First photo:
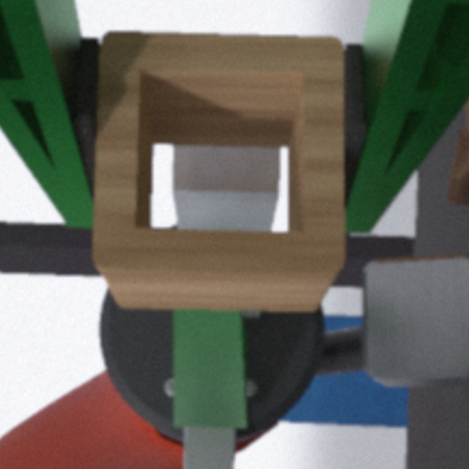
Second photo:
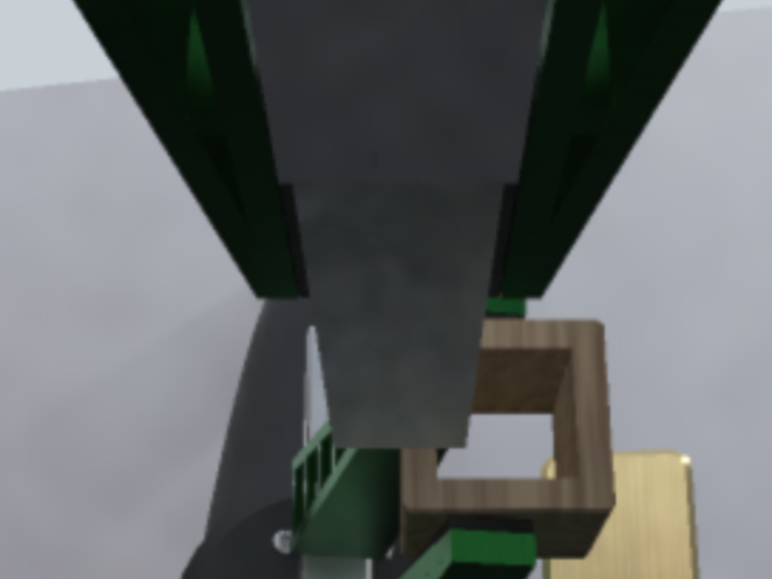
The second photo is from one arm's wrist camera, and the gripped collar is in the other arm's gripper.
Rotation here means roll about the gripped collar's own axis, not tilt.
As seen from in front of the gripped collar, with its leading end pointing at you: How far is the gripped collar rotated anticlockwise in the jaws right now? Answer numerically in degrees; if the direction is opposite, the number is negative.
0
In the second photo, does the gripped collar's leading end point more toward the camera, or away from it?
toward
